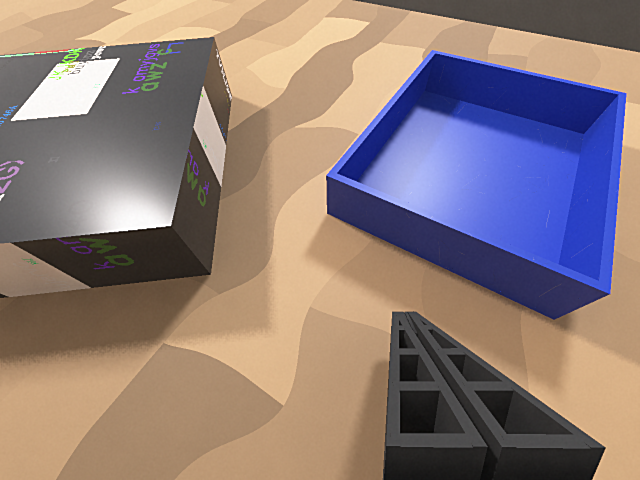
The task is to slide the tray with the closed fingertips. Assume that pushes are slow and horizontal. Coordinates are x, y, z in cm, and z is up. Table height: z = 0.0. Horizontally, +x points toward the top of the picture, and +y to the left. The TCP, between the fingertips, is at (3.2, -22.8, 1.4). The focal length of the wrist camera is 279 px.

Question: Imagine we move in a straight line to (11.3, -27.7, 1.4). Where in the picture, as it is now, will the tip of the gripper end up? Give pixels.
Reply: (463, 182)

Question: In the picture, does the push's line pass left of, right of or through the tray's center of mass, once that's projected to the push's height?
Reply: Through it

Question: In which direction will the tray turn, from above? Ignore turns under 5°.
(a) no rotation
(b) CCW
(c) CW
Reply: a
